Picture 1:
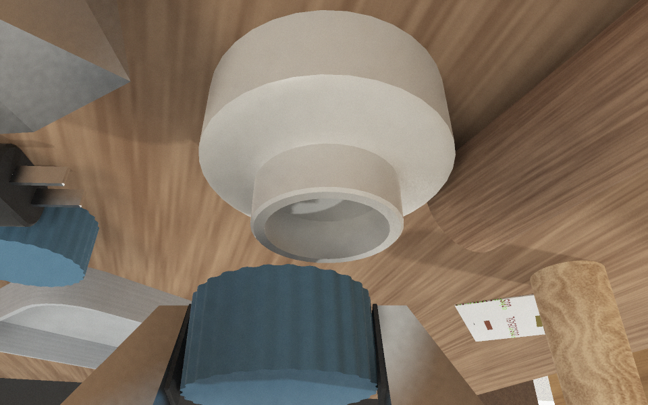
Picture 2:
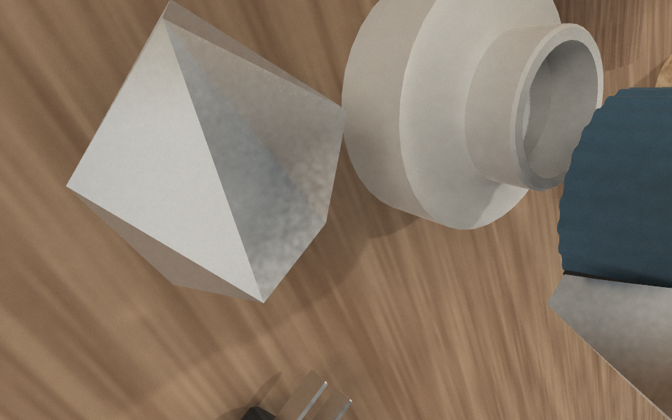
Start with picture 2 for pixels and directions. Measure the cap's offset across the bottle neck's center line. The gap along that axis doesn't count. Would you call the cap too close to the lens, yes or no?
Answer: No

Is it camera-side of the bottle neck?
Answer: No.

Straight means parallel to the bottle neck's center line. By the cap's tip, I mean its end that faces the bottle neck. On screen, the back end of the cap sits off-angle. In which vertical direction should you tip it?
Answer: Down

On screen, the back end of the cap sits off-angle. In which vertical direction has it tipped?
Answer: Up

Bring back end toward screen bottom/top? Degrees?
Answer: Toward screen bottom, 3°

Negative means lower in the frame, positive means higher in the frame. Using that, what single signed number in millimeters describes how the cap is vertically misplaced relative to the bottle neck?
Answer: -16 mm
